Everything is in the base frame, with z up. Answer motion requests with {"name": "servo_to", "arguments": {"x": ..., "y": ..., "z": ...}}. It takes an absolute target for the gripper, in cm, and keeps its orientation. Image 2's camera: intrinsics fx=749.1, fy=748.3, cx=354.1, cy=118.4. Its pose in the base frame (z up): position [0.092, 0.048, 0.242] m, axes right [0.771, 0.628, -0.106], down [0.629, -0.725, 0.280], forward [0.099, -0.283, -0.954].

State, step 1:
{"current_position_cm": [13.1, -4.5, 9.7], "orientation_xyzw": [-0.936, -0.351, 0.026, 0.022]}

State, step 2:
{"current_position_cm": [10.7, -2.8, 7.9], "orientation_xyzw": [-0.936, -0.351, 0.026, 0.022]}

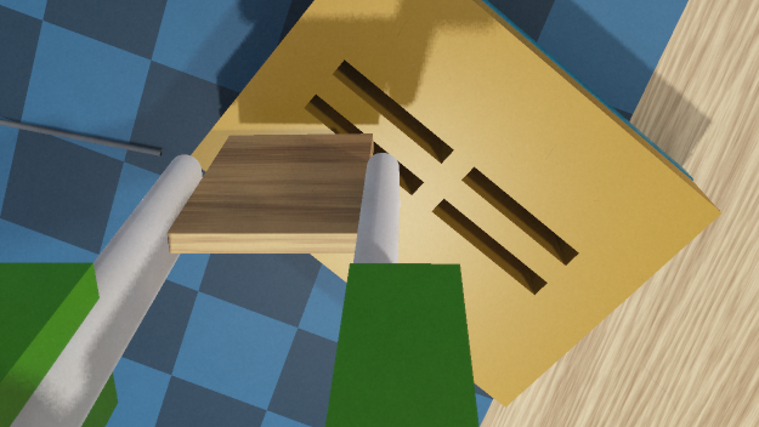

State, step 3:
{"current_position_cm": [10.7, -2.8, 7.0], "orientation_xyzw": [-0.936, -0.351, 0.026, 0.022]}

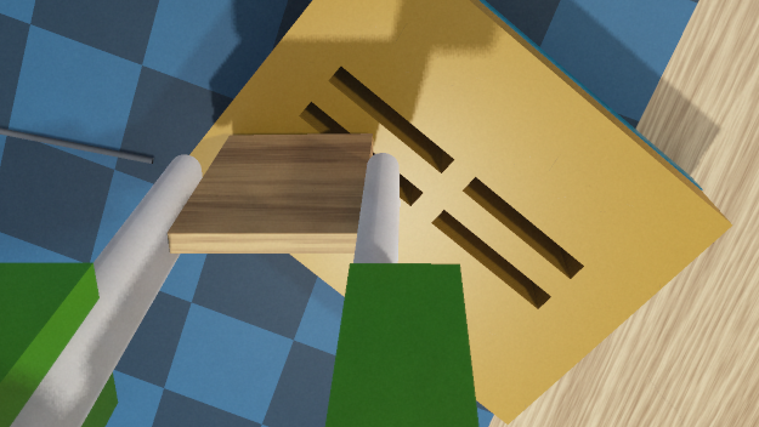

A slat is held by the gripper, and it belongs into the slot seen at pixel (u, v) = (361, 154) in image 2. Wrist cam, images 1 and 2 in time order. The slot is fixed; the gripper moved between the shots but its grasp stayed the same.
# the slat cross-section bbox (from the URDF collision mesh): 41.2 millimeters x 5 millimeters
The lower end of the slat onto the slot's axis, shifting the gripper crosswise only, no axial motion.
{"name": "servo_to", "arguments": {"x": 12.3, "y": -2.0, "z": 7.0}}
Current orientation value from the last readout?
[-0.936, -0.351, 0.026, 0.022]
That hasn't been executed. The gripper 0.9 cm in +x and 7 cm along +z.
{"name": "servo_to", "arguments": {"x": 11.6, "y": -2.8, "z": 14.0}}
